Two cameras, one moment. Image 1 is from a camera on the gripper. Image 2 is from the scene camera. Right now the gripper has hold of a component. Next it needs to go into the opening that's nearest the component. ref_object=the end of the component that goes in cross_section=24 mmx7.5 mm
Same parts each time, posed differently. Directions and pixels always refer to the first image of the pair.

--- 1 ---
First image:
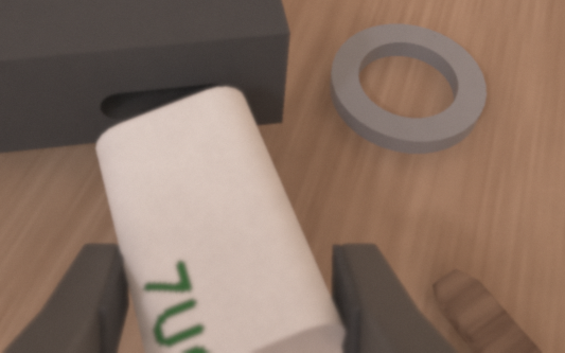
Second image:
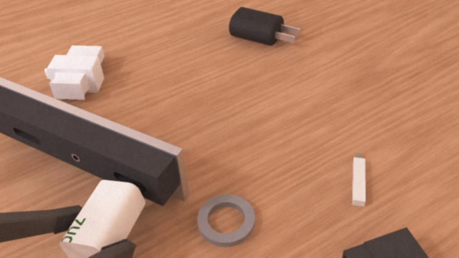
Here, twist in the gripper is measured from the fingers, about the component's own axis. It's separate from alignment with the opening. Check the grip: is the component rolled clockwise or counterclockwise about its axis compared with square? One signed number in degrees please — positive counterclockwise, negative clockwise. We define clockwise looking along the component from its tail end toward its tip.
11.4
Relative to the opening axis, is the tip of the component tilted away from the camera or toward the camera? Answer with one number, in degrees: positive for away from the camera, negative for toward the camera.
0.4
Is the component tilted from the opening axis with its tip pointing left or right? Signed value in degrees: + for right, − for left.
-10.6
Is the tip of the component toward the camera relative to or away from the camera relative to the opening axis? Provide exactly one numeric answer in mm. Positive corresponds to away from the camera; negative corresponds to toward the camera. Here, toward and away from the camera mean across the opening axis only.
0.1
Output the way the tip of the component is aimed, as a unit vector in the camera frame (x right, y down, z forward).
[-0.31, -0.69, 0.66]
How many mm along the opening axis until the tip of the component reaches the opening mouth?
1.1 mm

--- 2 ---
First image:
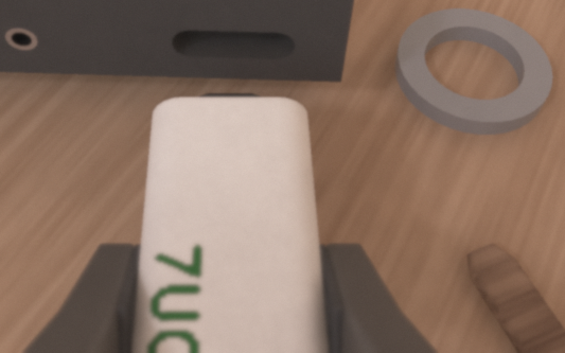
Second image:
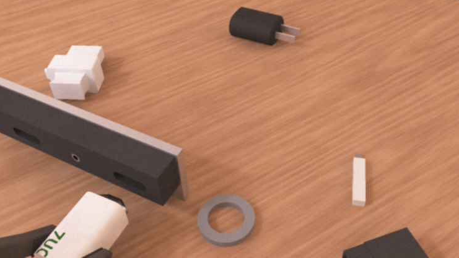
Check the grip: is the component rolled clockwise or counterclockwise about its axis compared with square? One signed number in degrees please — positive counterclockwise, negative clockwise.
0.0
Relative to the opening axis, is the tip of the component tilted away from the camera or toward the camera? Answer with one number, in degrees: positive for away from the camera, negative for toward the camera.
0.0
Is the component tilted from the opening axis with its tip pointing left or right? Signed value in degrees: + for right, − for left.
-2.7
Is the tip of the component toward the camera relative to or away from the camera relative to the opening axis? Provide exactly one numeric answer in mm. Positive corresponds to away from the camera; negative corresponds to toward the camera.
-0.1
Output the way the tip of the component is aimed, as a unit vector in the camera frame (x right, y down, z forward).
[0.00, -0.73, 0.68]
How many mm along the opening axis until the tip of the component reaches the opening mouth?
13.6 mm

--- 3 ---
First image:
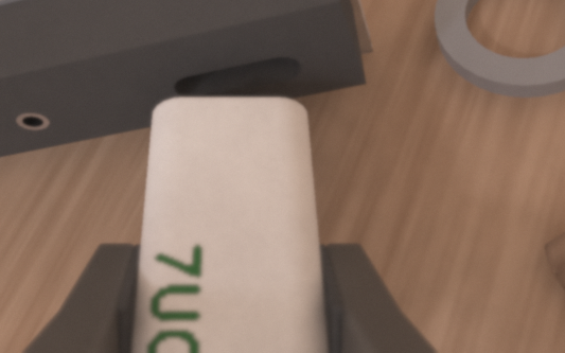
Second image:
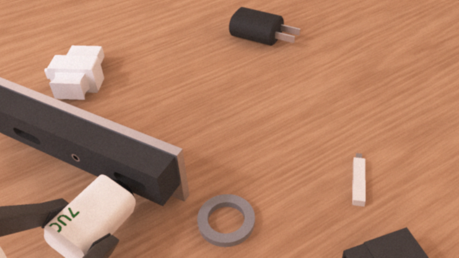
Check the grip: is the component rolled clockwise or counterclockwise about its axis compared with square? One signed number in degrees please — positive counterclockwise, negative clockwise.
0.0
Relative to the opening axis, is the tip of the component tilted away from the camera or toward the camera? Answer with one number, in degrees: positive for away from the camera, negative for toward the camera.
5.7
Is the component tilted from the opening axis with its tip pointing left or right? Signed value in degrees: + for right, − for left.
1.8
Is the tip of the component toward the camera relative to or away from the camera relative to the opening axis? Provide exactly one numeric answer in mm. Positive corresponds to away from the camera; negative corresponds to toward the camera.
2.4
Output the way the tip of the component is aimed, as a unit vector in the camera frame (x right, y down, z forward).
[0.00, -0.73, 0.68]
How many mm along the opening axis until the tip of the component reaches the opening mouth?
2.8 mm

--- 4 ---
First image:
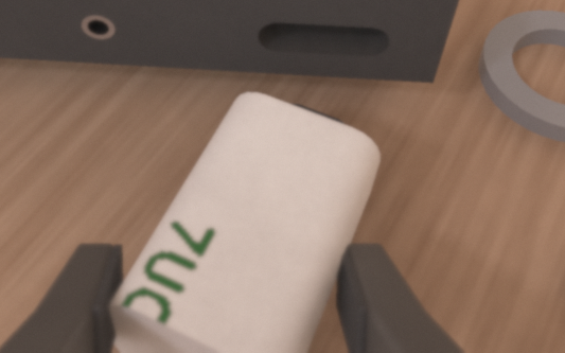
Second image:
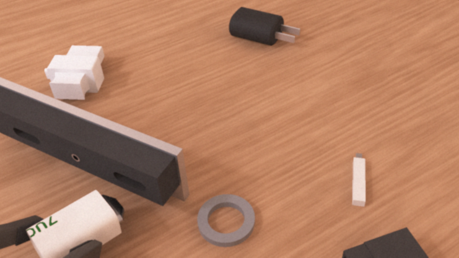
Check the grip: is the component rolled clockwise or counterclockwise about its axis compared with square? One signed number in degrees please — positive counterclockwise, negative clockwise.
-2.0
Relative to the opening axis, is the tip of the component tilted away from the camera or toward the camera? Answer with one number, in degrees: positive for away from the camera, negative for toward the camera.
4.4
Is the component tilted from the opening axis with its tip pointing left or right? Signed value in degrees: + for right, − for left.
20.6
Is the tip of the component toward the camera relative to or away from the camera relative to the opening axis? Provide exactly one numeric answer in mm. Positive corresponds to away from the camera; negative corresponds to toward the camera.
8.4
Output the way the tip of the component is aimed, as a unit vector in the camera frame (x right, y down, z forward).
[0.43, -0.63, 0.65]
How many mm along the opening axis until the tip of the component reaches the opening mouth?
11.6 mm

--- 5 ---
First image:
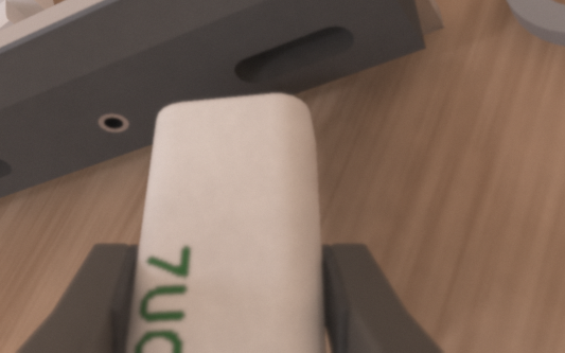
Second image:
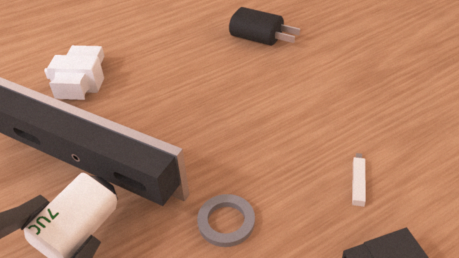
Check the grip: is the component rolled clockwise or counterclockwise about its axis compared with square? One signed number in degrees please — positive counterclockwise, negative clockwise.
11.4
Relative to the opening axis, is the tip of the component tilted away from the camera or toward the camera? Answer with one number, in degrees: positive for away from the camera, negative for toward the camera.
0.6
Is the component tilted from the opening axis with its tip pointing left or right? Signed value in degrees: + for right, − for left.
1.4
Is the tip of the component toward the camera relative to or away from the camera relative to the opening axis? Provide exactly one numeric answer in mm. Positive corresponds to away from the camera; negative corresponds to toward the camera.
3.5
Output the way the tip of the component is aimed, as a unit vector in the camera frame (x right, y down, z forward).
[0.04, -0.72, 0.69]
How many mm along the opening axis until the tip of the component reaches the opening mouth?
7.6 mm
